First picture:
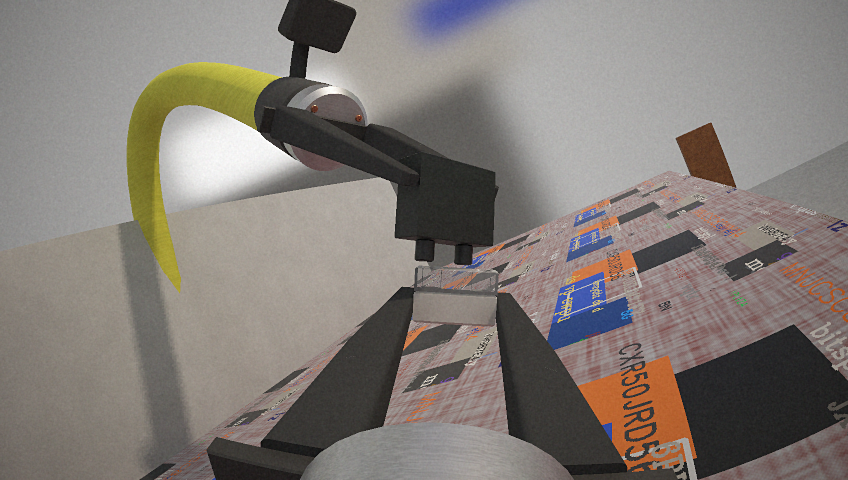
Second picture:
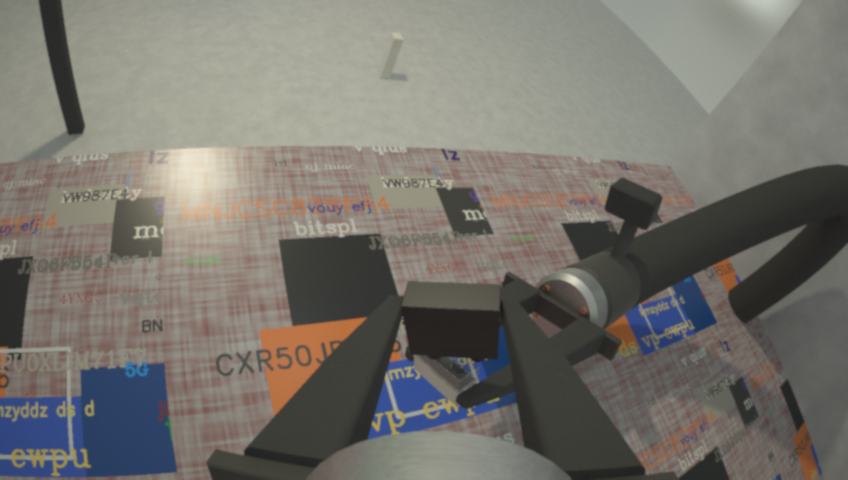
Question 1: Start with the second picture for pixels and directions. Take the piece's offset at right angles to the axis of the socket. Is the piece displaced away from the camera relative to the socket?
No
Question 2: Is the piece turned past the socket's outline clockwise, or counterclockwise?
counterclockwise
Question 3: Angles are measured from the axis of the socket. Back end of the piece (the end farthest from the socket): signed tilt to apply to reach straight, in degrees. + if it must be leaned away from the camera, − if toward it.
5°
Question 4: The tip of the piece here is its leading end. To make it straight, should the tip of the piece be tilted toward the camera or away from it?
The tip should be tilted 5° toward the camera.
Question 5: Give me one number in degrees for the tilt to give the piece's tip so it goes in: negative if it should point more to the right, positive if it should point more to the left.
+5°
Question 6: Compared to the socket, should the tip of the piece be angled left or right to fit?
Left.
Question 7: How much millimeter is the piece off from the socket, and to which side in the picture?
5.4 mm to the right
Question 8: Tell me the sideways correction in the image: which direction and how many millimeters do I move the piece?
Left, 5.4 mm
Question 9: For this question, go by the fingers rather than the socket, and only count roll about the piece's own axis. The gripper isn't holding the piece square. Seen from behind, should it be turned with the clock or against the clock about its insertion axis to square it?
It should be turned against the clock.
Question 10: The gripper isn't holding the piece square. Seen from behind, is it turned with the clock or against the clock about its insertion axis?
It's turned with the clock.
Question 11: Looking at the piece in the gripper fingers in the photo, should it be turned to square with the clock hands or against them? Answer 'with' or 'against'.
against
